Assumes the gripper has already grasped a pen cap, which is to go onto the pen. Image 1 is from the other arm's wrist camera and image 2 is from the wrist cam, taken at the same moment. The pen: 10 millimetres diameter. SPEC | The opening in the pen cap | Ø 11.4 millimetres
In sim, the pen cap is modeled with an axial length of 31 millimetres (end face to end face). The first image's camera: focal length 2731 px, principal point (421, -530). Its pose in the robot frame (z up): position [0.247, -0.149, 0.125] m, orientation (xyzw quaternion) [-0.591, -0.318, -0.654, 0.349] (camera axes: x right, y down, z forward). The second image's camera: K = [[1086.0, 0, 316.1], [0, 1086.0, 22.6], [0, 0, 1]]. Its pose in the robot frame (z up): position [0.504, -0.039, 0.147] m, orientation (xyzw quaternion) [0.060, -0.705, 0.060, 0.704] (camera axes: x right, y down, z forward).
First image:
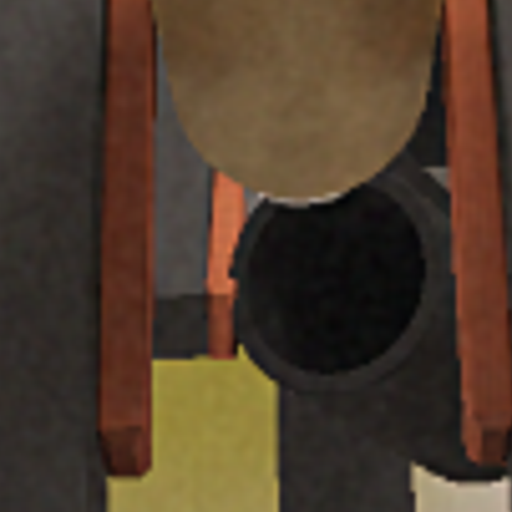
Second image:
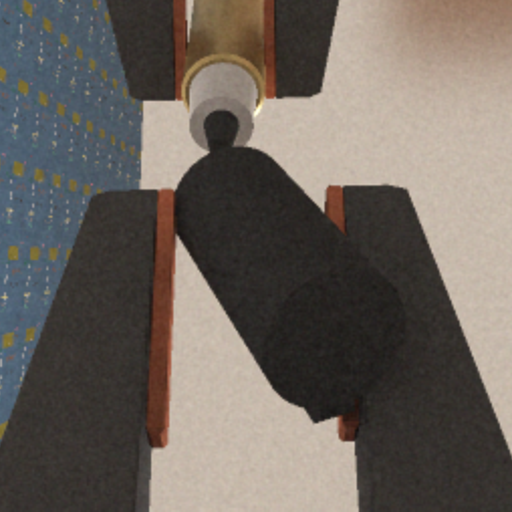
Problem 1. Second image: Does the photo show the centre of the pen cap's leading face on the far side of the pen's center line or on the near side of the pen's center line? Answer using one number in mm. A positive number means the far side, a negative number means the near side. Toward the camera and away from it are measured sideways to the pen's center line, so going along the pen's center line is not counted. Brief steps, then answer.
Leading end at (230, 202), pen at (220, 149)
Gap along the axis ≈ 20.2 mm
Pushed straight on, it lands at (232, 123)
Its miss has a component of 26.7 px to the near side
Scale that way ≈ 6.73 px/mm
Offset = 26.7 / 6.73 = 4.0 mm
Answer: -4.0
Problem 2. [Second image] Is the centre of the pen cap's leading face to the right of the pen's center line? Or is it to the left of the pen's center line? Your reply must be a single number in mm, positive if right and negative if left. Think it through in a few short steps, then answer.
Leading end at (230, 202), pen at (220, 149)
Gap along the axis ≈ 20.2 mm
Pushed straight on, it lands at (232, 123)
Its miss has a component of 11.5 px right
Scale that way ≈ 7.56 px/mm
Offset = 11.5 / 7.56 = 1.5 mm
Answer: 1.5
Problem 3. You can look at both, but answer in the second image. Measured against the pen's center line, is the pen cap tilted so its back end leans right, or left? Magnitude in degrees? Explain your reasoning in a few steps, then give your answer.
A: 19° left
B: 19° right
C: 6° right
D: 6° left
Leading end at (230, 202)
30 mm back along its center line: (332, 335)
If it were straight, that would be at (224, 376)
The difference has a component of 106.9 px right
At about 11.14 px/mm, that's 106.9 / 11.14 = 9.6 mm
Its back end leans asin(9.6 / 30) = 19° that way, so its leading end points left
Answer: B
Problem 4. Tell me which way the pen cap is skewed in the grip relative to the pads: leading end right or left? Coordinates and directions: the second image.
Left
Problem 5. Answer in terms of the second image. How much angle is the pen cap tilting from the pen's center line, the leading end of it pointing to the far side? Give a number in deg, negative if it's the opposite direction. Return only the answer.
7
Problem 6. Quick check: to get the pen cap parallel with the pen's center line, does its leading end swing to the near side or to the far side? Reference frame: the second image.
Near side
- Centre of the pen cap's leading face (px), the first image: (334, 275)
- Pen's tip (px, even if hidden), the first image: (301, 143)
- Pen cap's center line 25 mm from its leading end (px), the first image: (454, 361)
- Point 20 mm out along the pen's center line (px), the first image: (303, 210)
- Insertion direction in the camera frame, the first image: [0.03, -0.43, -0.90]
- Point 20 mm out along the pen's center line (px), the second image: (215, 230)
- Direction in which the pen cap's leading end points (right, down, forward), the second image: [-0.38, -0.25, 0.89]
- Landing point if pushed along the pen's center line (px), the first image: (336, 215)
